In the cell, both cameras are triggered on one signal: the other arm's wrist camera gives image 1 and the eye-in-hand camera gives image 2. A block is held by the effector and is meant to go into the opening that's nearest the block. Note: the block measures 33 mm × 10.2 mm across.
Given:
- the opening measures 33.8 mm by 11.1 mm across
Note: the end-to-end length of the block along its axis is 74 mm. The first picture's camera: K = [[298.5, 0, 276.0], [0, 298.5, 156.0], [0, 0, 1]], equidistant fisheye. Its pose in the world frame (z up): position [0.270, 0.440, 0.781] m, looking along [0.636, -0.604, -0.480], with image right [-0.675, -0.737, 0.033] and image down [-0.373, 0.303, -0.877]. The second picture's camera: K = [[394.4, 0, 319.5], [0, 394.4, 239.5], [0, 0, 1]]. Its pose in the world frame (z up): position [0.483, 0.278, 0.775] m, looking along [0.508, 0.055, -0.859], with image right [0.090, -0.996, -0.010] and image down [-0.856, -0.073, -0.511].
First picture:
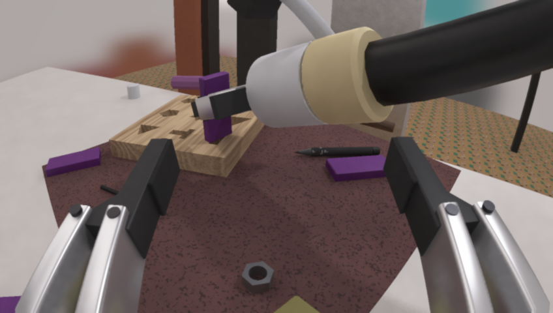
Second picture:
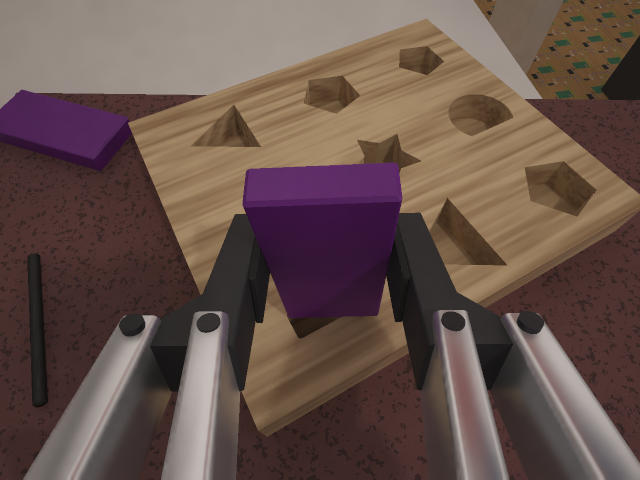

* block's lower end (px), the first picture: [218, 137]
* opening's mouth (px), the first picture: [218, 137]
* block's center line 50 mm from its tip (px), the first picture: [215, 96]
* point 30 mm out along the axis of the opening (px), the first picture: [217, 113]
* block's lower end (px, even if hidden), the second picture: [332, 304]
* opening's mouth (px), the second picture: [332, 305]
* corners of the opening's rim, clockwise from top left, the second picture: [285, 313], [363, 273], [378, 296], [299, 339]
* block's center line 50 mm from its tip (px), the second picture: [326, 237]
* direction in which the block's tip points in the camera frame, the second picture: [0.06, 0.49, 0.87]
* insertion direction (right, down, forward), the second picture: [0.01, 0.51, 0.86]
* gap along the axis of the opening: 1.1 mm
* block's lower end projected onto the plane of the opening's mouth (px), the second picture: [332, 305]
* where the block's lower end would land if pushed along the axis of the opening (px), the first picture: [218, 137]
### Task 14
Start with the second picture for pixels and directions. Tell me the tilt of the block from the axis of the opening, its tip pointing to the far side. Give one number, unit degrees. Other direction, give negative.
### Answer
2
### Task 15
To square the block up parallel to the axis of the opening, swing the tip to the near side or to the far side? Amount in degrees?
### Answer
near side, 2°
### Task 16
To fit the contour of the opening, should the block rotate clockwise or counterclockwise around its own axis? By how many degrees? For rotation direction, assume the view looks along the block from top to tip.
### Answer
counterclockwise, 29°
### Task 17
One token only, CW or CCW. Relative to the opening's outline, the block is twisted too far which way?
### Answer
CW
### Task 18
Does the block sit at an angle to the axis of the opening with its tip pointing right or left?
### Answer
right
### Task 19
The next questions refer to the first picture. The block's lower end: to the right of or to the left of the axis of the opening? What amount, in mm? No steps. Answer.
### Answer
right, 0.1 mm
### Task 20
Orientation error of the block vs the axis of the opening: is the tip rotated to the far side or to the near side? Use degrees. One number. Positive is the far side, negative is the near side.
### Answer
3
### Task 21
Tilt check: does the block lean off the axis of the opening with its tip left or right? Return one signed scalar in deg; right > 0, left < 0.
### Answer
2
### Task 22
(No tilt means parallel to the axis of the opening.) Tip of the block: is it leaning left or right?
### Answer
Right.
